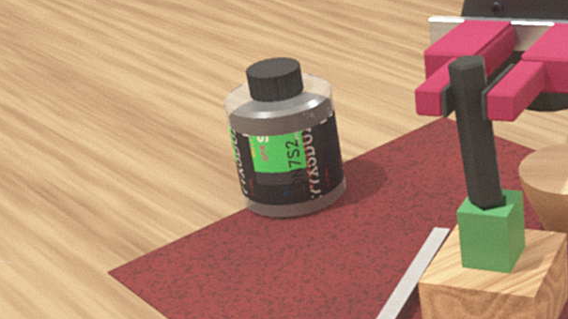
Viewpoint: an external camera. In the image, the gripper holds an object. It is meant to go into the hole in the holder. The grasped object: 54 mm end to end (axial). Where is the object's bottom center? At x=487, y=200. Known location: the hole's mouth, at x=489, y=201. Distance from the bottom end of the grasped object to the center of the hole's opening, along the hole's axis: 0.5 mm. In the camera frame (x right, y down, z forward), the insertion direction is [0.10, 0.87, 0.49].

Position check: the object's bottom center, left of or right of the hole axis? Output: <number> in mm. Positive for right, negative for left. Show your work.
Bottom at x=487, y=200, hole at x=489, y=201
Gap along the axis ≈ 0.5 mm
Pushed straight in, it lands at x=487, y=201
Its miss has a component of 2.3 px left
Scale that way ≈ 2.77 px/mm
Offset = 2.3 / 2.77 = 0.8 mm
Final answer: -0.8
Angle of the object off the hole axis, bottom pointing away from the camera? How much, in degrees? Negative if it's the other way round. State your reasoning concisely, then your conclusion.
Bottom at x=487, y=200
50 mm back along its center line: x=468, y=71
If it were straight, that would be at x=477, y=71
The difference has a component of 1.3 px away from the camera
At about 1.11 px/mm, that's 1.3 / 1.11 = 1.2 mm
Its tail end leans asin(1.2 / 50) = 1° that way, so its bottom points towards the camera
Final answer: -1
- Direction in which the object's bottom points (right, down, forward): [0.16, 0.87, 0.47]
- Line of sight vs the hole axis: 61 degrees
